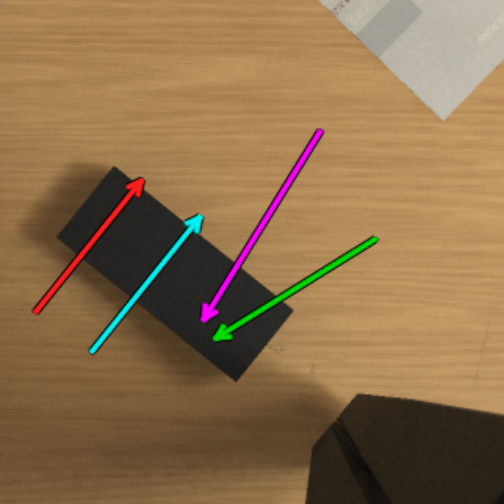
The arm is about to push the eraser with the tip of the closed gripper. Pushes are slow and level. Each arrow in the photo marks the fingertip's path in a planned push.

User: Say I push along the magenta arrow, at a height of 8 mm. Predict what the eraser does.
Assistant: It slides, and turns clockwise by about 40° (seen from above).
